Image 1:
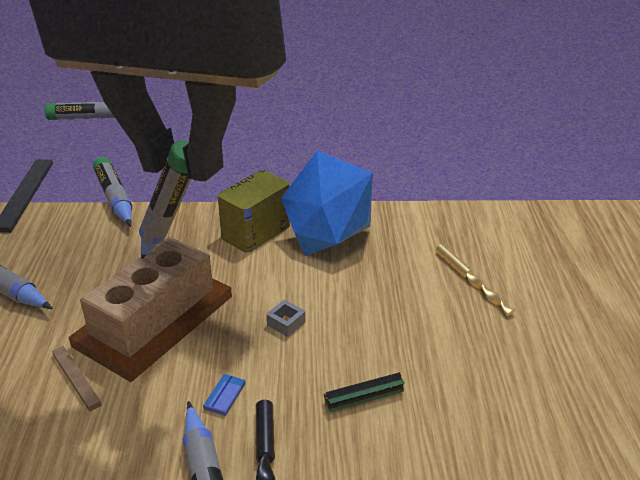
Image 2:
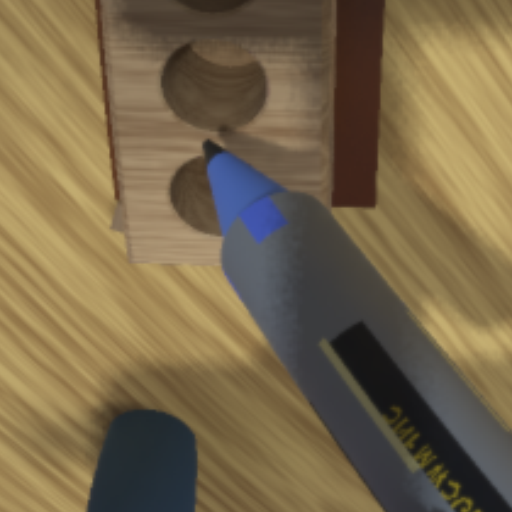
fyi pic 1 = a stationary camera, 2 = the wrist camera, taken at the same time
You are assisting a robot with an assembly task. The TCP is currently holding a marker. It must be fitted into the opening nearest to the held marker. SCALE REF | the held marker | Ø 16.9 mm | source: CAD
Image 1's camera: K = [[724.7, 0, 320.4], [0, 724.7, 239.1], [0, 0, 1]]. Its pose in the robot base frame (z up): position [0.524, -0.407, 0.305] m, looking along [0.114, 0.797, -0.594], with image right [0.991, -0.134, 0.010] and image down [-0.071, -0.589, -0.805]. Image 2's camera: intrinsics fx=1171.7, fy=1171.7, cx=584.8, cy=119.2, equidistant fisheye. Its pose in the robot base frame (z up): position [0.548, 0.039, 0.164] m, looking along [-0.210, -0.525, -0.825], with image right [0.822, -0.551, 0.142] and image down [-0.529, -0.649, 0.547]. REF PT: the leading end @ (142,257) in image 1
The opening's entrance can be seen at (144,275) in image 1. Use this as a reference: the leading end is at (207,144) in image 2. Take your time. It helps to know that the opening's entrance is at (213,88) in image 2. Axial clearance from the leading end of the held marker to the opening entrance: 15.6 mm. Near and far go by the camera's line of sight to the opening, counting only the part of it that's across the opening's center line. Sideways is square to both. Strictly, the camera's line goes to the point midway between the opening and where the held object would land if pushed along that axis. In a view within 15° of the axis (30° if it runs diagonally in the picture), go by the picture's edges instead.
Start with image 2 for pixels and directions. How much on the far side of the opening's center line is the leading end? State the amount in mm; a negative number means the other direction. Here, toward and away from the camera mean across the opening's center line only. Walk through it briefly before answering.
Image 2: leading end at (207,144), opening at (213,88)
Image 1: leading end at (142,257), opening at (144,275)
Let g be the gap along the axis, d the offset away from image 2's camera, and s the offset to the right in image 2
s ≈ 1.0 mm
In image 2 it looks 8.6 mm out along the axis: 0.54 g + 0.84 d = 8.6
In image 1 it looks 11.7 mm out along the axis: 0.79 g - 0.27 d - 0.55 s = 11.7
Solving: g = 15.6 mm, d = 0.2 mm
So: 0.2
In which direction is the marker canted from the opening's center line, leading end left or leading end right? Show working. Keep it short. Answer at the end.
Leading end at (207,144)
50 mm back along its center line: (349,342)
If it were straight, that would be at (161,378)
The difference has a component of 179.0 px right
At about 8.12 px/mm, that's 179.0 / 8.12 = 22.0 mm
Its tail end leans asin(22.0 / 50) = 26° that way, so its leading end points left
So: left
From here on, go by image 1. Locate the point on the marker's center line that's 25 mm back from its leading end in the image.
(151,235)
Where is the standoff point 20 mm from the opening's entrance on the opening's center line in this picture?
(140,251)
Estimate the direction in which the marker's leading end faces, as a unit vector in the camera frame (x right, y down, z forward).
[-0.41, 0.57, 0.71]
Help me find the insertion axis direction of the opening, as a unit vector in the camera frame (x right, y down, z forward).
[-0.01, 0.80, 0.59]
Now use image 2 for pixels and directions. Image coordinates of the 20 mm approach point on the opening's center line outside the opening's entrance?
(197,157)
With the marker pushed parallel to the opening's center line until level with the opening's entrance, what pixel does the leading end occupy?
(219,90)
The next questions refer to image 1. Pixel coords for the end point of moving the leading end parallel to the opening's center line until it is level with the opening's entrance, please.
(145,276)
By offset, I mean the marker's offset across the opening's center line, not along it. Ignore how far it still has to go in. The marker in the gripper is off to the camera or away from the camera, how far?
To the camera, 1.0 mm.
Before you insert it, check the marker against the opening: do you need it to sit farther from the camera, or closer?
Farther
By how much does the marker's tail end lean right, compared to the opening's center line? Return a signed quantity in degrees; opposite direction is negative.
18
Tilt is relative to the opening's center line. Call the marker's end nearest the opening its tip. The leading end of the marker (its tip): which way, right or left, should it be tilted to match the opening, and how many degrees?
Right, 18°
